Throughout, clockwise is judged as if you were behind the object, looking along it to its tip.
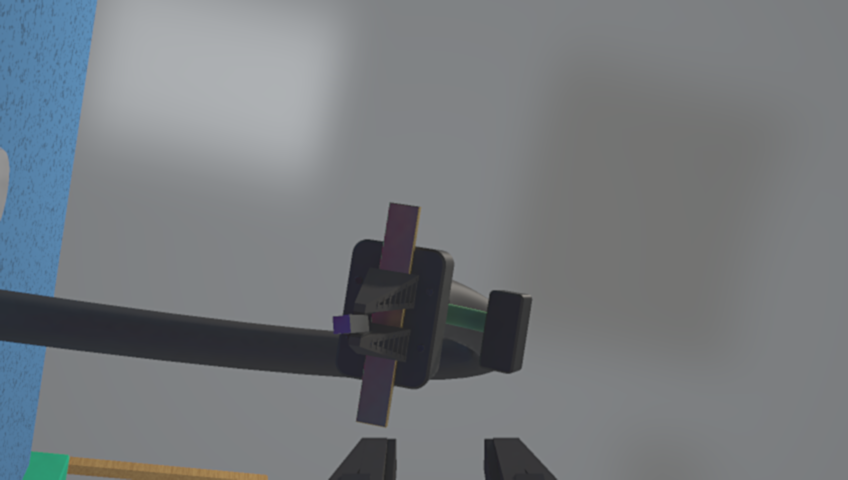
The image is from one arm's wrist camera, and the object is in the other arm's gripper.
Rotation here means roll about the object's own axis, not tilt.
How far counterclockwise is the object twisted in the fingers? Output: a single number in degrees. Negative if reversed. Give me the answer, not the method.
-15
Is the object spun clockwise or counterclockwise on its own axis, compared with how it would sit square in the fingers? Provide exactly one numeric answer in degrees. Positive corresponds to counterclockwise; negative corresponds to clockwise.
-15
